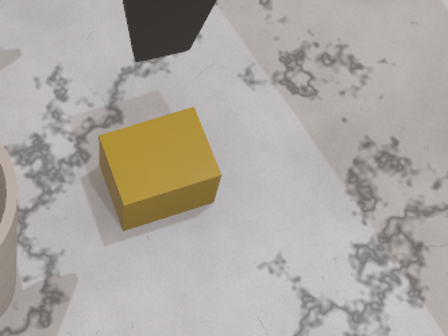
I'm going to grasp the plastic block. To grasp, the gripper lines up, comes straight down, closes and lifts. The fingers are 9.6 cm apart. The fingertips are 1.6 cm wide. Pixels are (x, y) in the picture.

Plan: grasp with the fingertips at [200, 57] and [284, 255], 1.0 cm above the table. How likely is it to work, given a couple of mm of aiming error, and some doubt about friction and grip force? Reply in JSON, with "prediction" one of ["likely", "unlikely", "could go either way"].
{"prediction": "unlikely"}
